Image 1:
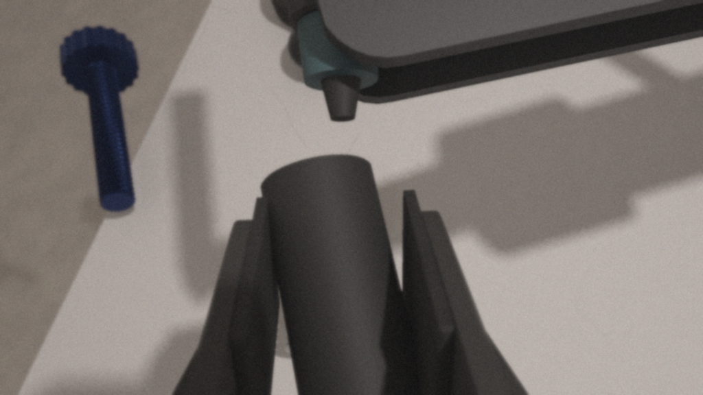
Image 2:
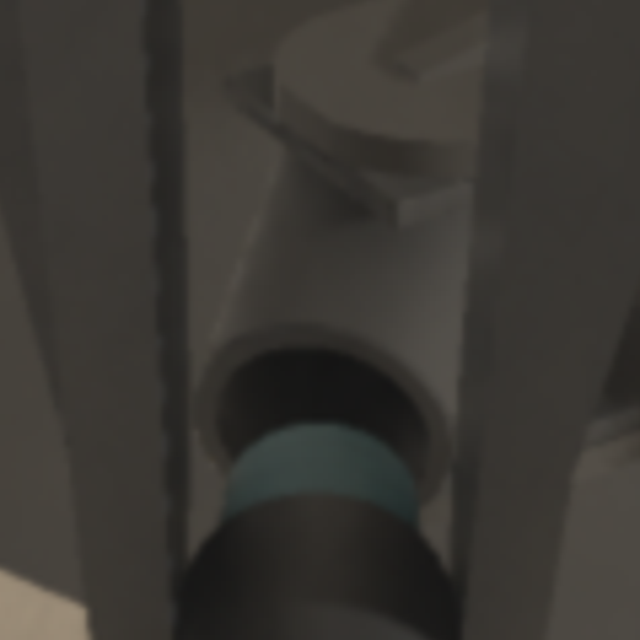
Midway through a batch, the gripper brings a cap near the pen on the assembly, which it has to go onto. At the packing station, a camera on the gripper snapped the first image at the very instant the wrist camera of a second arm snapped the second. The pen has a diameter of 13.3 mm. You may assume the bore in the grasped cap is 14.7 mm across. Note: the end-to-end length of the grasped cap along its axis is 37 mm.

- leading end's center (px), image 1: [316, 176]
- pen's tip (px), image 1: [342, 119]
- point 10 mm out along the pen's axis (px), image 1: [345, 180]
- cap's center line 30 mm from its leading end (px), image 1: [356, 367]
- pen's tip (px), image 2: [322, 451]
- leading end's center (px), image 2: [322, 434]
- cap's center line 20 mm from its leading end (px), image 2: [381, 246]
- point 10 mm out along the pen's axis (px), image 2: [324, 366]
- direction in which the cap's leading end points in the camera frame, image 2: [-0.19, 0.79, -0.58]
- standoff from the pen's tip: 9.2 mm
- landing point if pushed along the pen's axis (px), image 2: [320, 513]
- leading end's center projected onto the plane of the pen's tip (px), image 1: [313, 120]
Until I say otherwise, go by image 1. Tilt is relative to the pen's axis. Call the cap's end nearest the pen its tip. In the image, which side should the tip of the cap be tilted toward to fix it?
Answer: Right
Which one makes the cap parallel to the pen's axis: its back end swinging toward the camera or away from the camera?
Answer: away
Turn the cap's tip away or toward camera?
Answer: toward
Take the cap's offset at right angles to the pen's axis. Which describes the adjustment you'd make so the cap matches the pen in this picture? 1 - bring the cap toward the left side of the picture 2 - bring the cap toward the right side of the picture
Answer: 2
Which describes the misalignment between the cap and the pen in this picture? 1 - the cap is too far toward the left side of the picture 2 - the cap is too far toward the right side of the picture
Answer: 1
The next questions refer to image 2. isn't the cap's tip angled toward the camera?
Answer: no
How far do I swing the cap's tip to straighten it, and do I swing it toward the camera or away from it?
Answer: 9°, toward the camera
